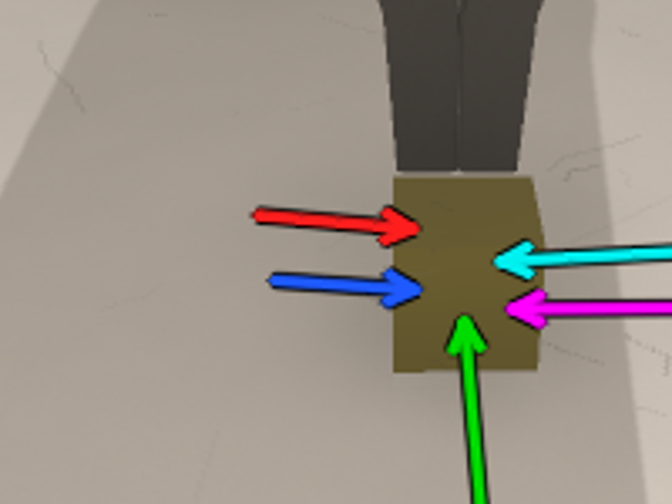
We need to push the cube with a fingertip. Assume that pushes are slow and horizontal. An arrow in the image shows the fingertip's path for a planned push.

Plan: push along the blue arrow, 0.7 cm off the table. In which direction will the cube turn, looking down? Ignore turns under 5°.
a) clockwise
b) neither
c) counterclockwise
b

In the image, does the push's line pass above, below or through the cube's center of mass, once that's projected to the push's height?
Through it

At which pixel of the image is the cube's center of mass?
(464, 272)

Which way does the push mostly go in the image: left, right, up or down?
right

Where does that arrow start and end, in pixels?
From (274, 280) to (414, 290)
